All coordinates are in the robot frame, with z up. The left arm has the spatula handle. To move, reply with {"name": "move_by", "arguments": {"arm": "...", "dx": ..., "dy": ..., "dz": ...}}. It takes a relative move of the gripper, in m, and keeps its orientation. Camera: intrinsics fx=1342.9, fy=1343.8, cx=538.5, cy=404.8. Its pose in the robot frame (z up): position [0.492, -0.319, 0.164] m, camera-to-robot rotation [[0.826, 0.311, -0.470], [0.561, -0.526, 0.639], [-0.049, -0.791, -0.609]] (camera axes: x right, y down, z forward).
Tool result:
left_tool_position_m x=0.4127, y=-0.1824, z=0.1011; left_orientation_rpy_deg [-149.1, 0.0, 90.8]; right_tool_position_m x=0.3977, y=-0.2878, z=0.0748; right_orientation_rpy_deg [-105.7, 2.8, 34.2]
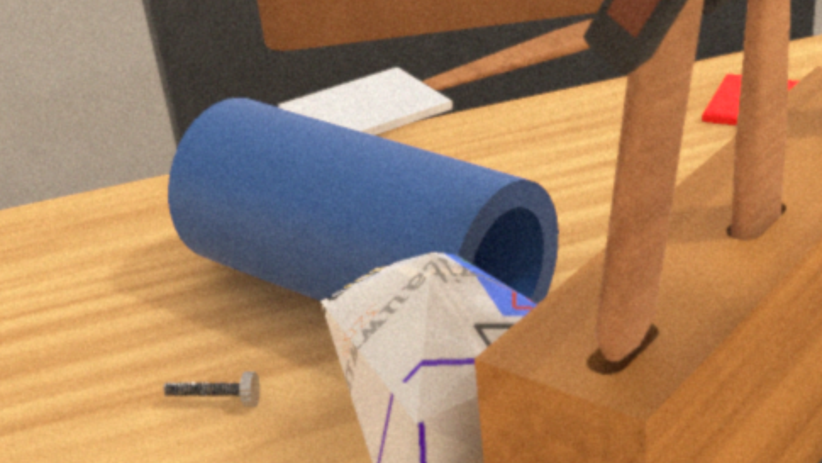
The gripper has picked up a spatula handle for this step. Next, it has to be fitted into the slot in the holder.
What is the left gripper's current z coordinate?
0.1011
